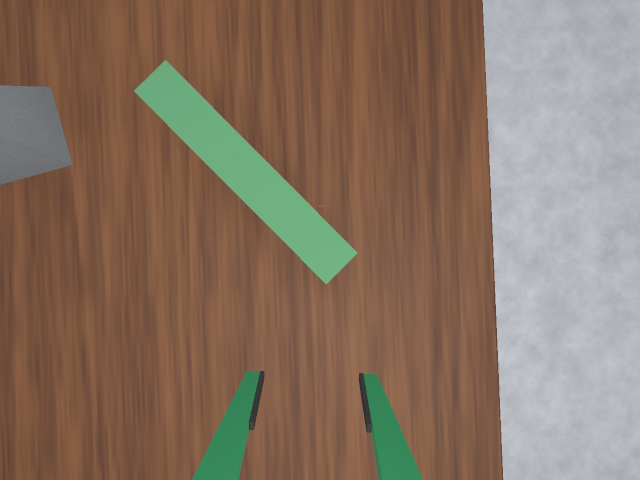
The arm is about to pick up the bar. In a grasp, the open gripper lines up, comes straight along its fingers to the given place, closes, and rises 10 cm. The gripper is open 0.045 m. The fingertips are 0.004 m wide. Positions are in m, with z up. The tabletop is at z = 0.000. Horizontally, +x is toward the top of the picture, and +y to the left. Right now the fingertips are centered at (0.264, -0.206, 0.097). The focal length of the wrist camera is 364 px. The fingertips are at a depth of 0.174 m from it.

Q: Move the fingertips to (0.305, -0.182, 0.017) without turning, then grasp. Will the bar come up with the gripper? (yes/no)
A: no
